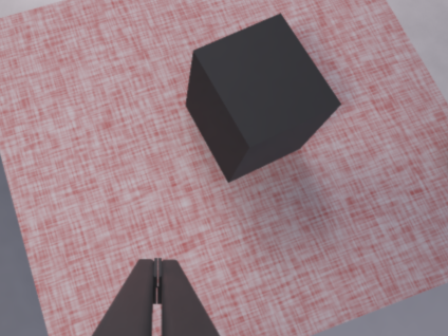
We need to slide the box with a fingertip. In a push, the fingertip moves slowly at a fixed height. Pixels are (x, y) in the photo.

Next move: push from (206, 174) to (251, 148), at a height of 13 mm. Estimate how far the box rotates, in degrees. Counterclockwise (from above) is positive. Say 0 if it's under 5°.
25
